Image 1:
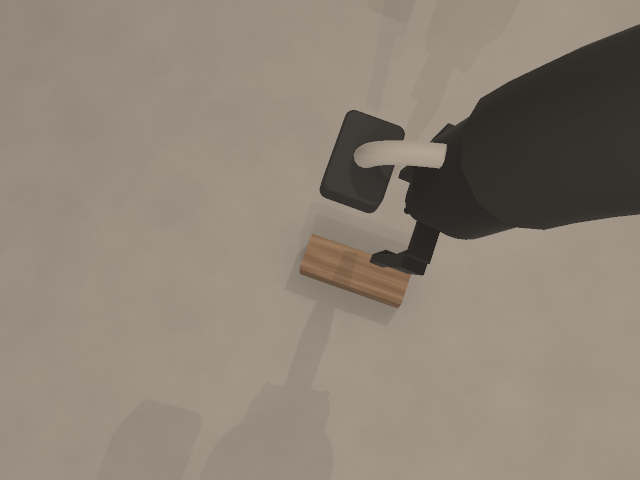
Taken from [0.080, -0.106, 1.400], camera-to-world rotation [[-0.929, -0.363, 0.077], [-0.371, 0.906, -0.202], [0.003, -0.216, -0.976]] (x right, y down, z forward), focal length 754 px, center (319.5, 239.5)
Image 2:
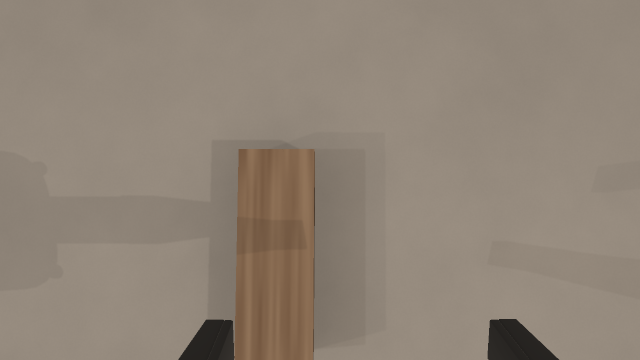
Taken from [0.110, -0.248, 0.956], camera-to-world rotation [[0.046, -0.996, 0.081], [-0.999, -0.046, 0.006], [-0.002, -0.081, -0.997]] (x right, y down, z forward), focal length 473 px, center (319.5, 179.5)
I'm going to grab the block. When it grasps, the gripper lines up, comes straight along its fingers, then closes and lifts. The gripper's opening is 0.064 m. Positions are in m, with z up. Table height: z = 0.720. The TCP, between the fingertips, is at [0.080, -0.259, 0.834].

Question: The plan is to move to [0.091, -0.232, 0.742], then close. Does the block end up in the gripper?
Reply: Yes
